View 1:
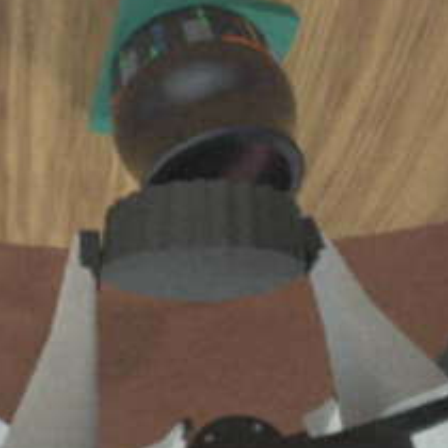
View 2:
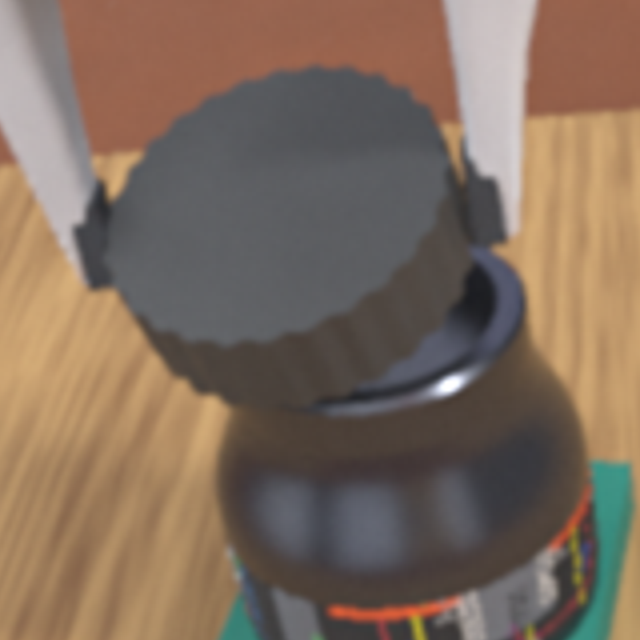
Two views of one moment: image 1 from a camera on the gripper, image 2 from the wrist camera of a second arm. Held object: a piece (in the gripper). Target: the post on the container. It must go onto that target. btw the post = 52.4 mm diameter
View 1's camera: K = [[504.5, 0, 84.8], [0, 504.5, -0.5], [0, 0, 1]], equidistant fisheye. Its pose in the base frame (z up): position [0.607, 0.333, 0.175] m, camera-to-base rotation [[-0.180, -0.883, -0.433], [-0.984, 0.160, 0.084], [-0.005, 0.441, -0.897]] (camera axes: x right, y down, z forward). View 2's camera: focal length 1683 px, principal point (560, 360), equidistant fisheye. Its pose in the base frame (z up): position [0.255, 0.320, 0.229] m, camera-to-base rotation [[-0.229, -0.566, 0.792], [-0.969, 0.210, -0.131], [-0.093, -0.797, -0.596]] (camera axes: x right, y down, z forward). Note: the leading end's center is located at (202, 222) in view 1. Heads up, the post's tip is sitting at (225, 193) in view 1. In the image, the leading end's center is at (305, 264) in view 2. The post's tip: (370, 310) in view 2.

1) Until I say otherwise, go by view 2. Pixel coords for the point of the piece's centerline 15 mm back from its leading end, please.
(276, 205)

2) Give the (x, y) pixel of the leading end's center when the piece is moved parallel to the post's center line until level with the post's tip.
(317, 318)

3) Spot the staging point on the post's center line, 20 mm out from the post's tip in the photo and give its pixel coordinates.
(350, 208)

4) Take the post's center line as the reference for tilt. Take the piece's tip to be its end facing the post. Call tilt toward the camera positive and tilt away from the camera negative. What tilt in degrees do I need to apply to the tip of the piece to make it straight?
+16°

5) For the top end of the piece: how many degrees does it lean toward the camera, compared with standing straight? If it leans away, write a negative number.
+16°

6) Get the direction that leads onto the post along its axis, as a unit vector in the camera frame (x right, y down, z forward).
[0.09, 0.80, 0.60]

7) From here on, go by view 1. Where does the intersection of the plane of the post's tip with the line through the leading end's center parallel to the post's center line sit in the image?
(196, 195)

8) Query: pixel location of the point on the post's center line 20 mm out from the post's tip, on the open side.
(239, 244)

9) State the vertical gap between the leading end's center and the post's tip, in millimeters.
11 mm

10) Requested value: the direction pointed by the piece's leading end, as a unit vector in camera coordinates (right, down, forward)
[0.12, -0.68, 0.72]

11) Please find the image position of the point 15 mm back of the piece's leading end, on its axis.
(202, 270)

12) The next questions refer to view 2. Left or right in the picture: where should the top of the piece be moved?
Right

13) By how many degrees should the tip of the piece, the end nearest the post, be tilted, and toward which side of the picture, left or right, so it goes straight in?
9° to the left

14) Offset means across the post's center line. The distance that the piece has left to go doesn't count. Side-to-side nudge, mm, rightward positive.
9 mm
